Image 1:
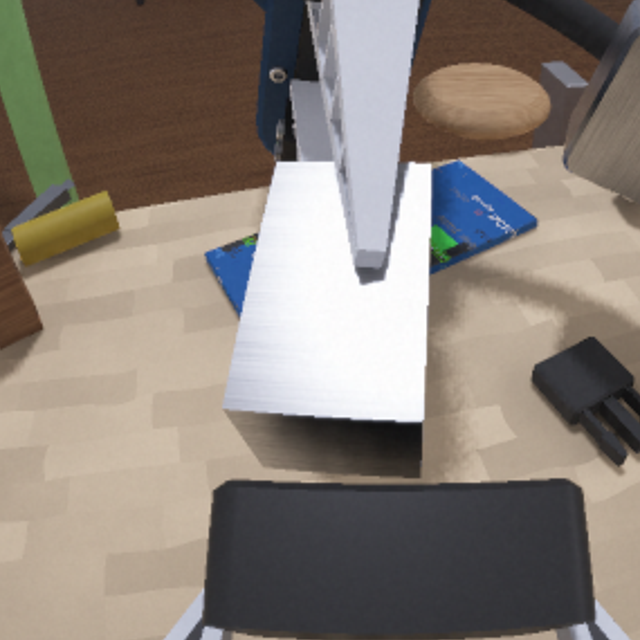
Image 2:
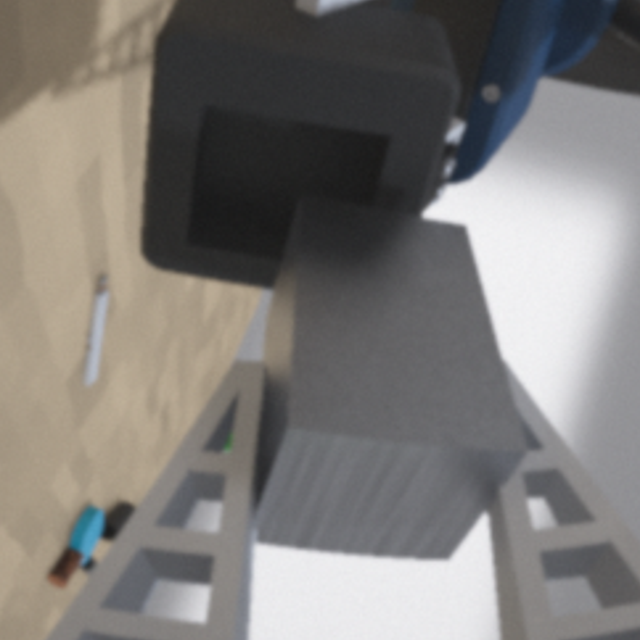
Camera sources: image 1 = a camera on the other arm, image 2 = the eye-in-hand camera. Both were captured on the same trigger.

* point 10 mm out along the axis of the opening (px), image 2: [278, 234]
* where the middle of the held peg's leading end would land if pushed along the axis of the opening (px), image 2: [362, 243]
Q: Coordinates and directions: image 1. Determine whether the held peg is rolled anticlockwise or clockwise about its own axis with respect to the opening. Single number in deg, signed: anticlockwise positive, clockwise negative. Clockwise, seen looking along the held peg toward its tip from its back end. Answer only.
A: -4
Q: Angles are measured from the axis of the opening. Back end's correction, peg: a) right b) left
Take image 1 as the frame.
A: b
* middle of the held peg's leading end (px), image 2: [363, 273]
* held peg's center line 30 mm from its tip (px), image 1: [350, 282]
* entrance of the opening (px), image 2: [282, 194]
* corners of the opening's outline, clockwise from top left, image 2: [201, 103], [391, 136], [354, 271], [186, 244]
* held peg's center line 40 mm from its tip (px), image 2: [375, 470]
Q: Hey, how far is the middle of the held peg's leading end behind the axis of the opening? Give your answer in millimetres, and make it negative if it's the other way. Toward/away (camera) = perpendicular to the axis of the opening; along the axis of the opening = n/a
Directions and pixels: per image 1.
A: -14.7
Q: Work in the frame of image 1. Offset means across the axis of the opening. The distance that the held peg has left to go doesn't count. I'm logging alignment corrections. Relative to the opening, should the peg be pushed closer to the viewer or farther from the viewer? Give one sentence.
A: It should be pushed farther from the viewer.
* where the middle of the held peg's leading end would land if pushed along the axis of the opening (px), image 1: [330, 496]
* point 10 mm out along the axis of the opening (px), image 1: [384, 462]
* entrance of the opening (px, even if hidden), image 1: [384, 518]
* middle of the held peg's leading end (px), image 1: [331, 449]
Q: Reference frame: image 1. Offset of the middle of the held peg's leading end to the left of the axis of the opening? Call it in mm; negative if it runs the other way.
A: +8.4
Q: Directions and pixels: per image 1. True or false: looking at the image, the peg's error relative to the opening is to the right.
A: False
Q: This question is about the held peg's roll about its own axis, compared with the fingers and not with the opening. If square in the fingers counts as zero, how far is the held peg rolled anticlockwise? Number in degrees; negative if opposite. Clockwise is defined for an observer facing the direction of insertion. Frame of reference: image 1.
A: -14
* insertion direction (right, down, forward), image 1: [0.01, 0.80, -0.61]
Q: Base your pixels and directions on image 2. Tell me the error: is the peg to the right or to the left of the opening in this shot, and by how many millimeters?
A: To the right, 13.5 millimeters
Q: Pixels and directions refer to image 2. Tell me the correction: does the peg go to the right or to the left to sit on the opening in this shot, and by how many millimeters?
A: To the left, 13.5 millimeters
